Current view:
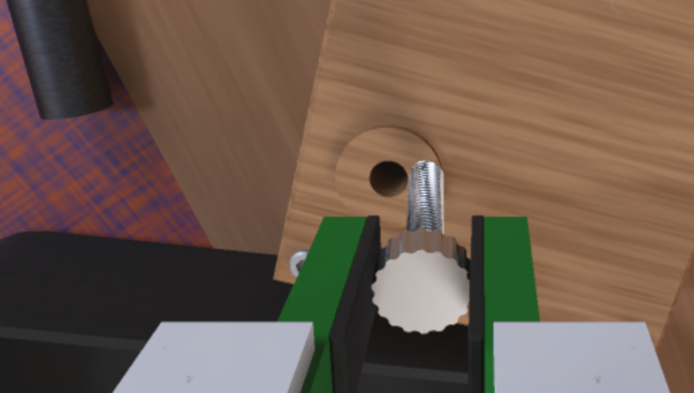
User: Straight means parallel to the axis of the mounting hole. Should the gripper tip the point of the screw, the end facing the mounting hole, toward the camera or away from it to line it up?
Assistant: Away from it
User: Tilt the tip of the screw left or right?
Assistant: Right
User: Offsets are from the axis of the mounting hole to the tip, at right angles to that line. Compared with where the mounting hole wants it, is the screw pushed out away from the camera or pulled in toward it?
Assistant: Pulled in
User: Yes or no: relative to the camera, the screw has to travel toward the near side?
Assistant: No
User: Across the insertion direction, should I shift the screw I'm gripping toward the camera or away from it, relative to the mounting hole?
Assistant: I should shift it away from the camera.
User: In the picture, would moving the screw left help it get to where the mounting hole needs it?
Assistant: Yes
